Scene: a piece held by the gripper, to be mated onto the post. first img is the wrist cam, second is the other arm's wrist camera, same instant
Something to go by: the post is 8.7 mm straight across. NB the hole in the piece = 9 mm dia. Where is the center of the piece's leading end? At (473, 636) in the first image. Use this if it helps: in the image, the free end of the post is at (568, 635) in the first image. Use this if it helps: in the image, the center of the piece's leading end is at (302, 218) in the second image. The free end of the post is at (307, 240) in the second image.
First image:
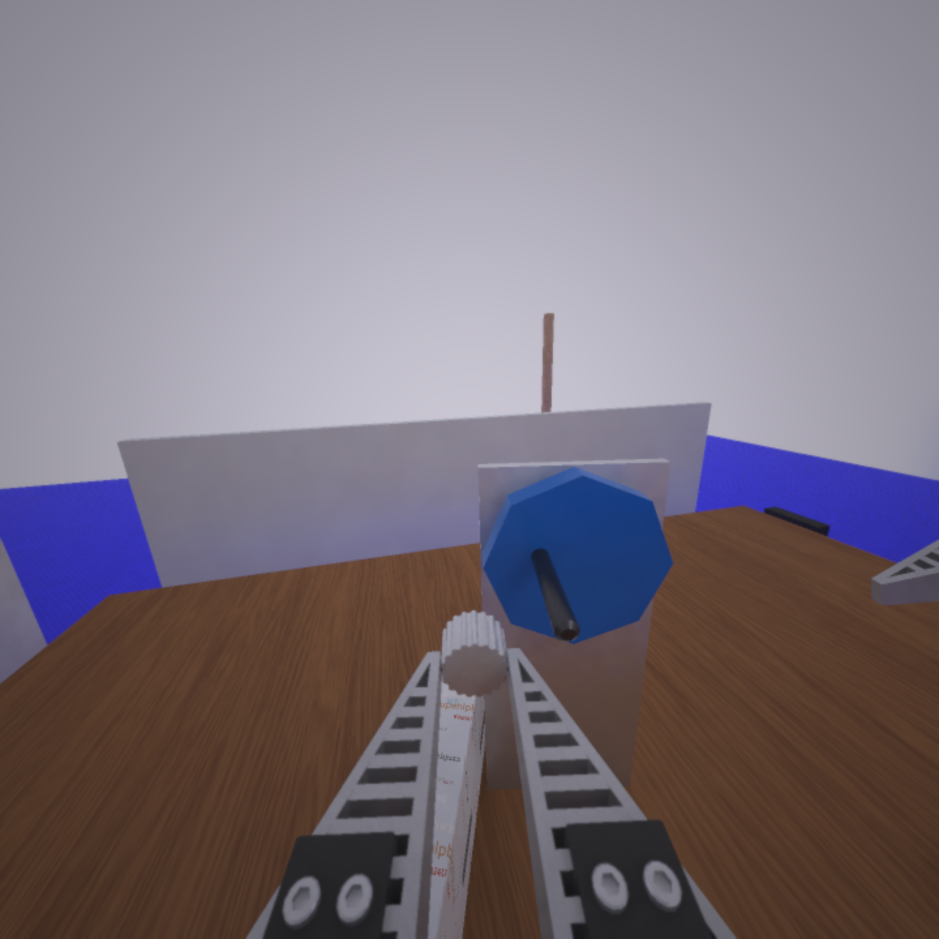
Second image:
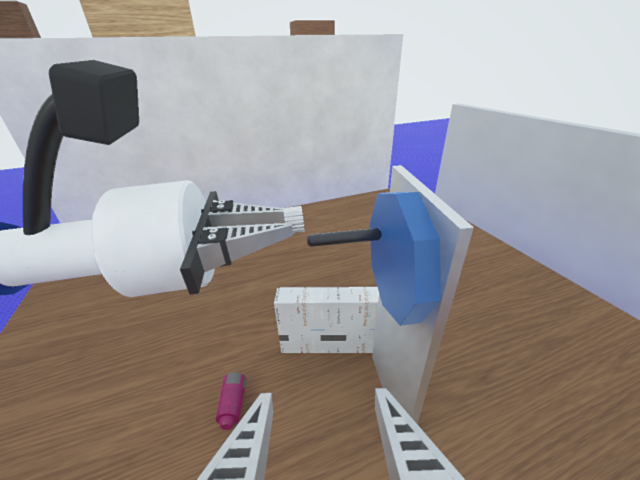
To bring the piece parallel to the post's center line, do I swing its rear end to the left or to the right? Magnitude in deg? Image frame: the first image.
1° left
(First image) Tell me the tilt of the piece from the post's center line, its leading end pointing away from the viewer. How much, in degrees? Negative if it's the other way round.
-2
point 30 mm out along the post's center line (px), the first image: (600, 722)
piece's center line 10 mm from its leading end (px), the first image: (474, 661)
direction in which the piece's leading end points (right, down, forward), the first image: [-0.02, -0.31, 0.95]
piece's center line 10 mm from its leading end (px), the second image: (289, 220)
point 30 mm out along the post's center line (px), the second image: (263, 245)
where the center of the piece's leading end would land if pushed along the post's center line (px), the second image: (303, 218)
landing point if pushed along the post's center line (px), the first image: (473, 635)
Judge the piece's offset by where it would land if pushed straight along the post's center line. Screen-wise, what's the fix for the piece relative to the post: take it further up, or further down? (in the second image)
Take it further down on the screen.
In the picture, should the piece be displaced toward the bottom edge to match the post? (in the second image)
Yes
